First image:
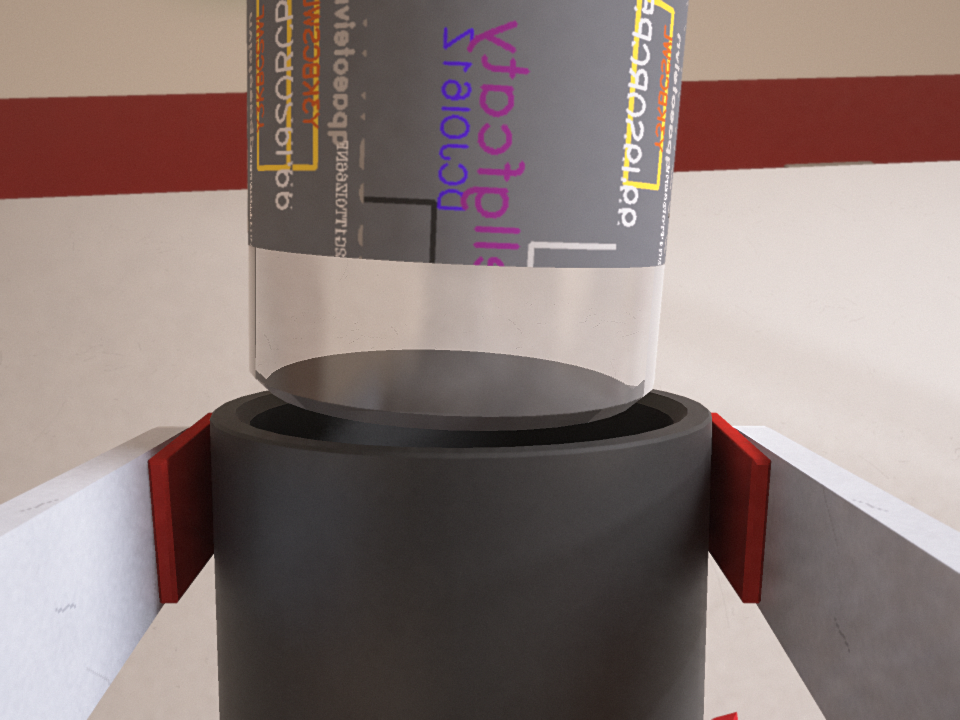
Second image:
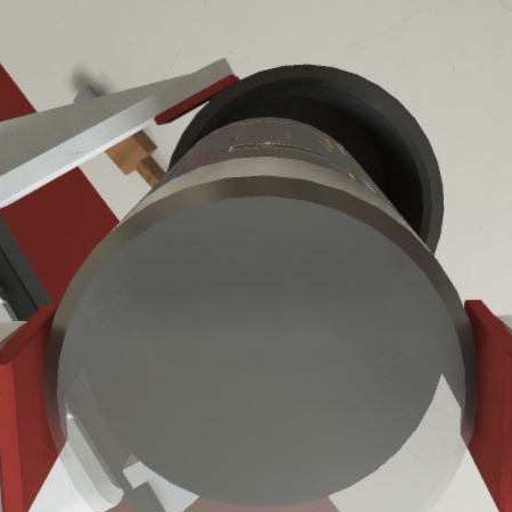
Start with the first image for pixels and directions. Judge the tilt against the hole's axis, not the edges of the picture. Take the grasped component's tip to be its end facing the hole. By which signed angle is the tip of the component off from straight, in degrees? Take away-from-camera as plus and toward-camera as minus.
+5°
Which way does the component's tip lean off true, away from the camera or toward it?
Away
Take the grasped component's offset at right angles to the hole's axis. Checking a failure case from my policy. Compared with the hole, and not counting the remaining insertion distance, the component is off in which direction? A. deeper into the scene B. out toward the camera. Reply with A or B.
B
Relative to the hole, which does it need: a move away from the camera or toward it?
away
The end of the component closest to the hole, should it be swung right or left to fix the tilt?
It should be swung right.
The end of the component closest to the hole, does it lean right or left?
It leans left.
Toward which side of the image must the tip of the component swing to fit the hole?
Right
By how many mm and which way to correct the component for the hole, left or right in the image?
1 mm right
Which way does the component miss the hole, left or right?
left
